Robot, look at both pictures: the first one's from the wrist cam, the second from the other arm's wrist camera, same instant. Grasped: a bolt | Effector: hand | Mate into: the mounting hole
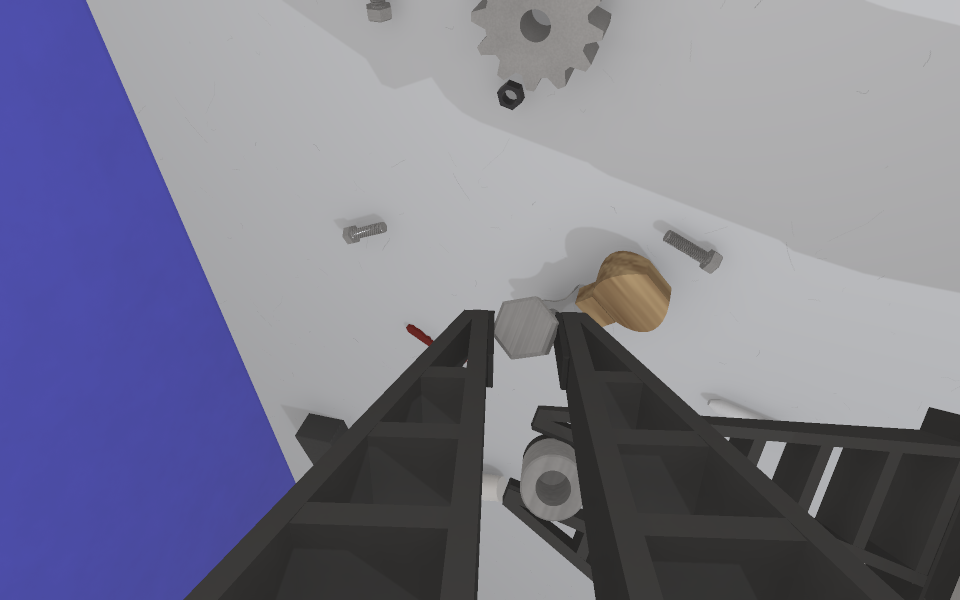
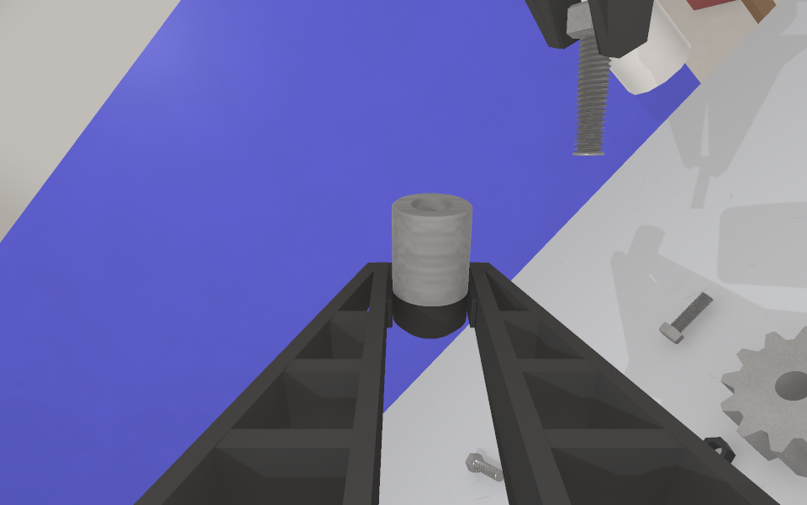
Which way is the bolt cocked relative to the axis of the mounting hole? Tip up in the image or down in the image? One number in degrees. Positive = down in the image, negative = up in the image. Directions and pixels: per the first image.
3

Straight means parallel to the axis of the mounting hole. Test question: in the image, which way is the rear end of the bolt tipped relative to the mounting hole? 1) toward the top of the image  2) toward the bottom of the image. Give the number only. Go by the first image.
1

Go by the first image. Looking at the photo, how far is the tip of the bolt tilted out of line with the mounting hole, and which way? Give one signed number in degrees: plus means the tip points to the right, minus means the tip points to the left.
10°

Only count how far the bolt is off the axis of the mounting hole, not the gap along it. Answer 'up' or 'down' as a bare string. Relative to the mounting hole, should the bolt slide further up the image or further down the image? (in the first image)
down
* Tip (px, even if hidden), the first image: [549, 331]
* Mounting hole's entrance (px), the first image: [553, 488]
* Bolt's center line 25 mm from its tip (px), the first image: [524, 328]
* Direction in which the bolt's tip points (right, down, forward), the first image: [0.28, 0.07, 0.96]
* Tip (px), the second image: [588, 155]
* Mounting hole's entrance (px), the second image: [432, 204]
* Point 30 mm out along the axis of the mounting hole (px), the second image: [436, 9]
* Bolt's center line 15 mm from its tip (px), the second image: [593, 71]
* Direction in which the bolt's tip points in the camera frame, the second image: [0.02, 0.98, 0.22]
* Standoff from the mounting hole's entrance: 6 mm
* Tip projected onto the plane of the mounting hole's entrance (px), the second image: [583, 184]
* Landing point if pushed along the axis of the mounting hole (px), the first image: [549, 330]
